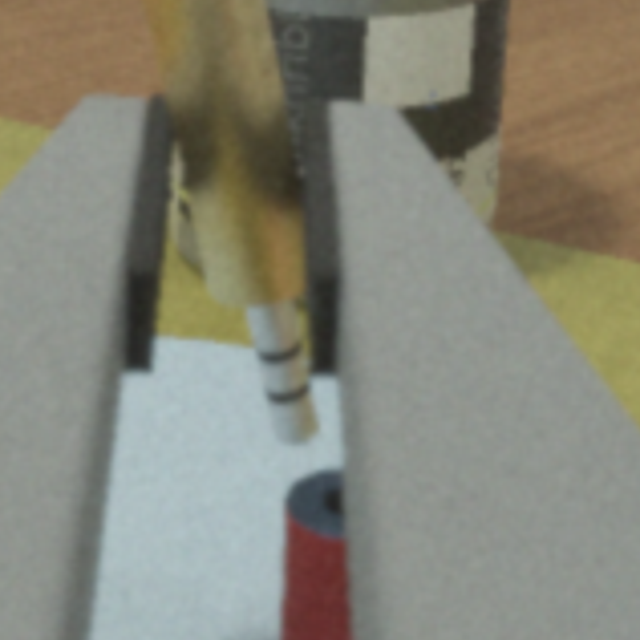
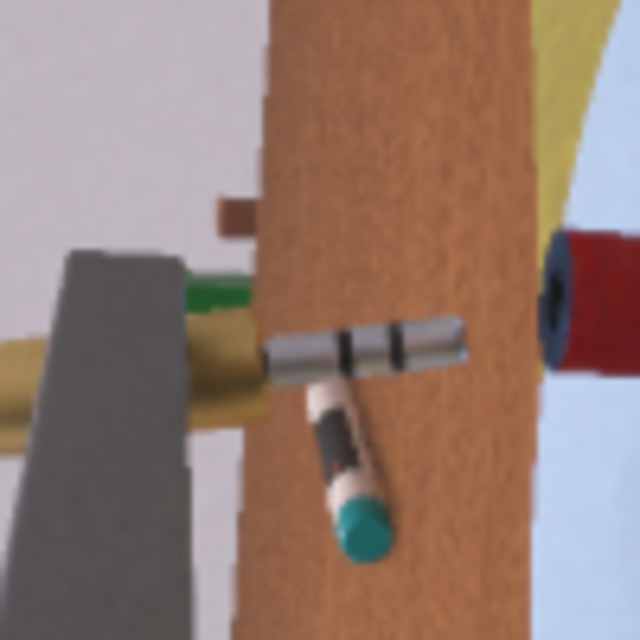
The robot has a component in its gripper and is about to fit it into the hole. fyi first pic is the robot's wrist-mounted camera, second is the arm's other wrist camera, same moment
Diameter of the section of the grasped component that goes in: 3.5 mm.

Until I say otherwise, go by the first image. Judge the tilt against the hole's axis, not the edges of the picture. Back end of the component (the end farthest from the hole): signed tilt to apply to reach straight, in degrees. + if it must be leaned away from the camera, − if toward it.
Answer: 3°
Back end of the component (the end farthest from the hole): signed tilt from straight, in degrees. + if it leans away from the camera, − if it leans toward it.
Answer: -3°
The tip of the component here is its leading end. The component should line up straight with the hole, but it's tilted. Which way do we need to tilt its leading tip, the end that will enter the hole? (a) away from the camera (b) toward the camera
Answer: b
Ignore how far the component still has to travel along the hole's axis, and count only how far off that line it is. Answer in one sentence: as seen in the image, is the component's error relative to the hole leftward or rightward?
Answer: Its error is leftward.
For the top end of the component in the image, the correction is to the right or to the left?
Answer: right
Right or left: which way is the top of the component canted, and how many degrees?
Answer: Left, 12 degrees
